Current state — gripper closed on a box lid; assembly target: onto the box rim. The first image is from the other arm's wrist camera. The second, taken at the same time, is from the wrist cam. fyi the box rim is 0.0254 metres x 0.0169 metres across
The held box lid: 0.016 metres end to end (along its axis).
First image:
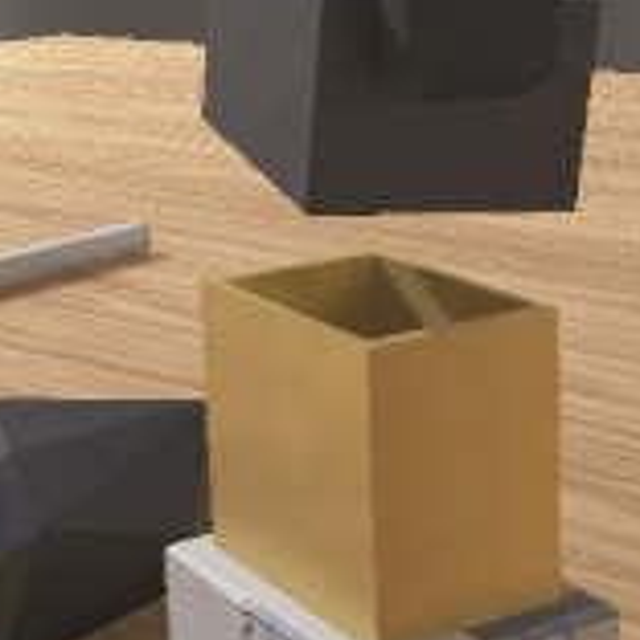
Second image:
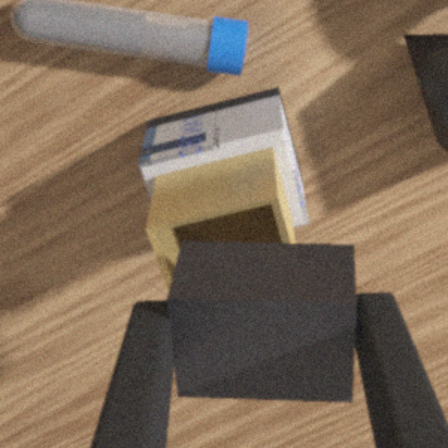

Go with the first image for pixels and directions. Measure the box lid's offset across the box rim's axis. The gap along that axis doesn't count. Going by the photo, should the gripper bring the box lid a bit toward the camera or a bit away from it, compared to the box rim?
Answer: A bit toward the camera, 8.9 mm.
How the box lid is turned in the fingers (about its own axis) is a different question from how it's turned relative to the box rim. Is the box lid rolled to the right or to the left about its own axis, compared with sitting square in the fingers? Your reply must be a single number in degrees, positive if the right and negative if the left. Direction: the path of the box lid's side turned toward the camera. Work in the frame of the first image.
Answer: 0
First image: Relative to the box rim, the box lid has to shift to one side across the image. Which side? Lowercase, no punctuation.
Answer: left
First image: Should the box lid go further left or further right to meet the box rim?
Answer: left
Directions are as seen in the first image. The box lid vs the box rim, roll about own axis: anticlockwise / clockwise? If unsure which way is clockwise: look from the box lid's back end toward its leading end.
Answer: Clockwise
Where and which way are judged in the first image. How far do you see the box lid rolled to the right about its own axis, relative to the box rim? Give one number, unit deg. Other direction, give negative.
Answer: -13
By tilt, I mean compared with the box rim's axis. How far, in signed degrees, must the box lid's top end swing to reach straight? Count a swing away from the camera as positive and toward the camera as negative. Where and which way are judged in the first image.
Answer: +4°
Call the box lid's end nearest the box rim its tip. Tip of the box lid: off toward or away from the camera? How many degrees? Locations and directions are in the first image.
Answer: Away, 4°
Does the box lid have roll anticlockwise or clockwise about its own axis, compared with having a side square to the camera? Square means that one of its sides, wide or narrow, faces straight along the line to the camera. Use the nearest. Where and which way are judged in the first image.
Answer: Anticlockwise
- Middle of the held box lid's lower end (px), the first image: (374, 164)
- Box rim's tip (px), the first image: (370, 292)
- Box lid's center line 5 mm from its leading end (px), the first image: (380, 104)
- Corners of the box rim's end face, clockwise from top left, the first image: (199, 279), (373, 248), (558, 308), (366, 348)
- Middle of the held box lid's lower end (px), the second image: (268, 290)
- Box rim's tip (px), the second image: (223, 251)
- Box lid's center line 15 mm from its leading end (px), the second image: (263, 346)
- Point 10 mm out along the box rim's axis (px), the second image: (222, 279)
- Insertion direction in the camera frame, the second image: [-0.02, -0.45, 0.89]
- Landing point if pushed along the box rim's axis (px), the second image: (267, 266)
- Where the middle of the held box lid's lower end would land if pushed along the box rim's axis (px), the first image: (378, 265)
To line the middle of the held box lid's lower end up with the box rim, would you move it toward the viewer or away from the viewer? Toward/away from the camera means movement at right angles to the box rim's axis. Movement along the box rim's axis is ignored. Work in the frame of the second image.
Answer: Toward
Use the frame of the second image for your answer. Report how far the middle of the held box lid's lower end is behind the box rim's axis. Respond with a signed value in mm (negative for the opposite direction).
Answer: 3.5
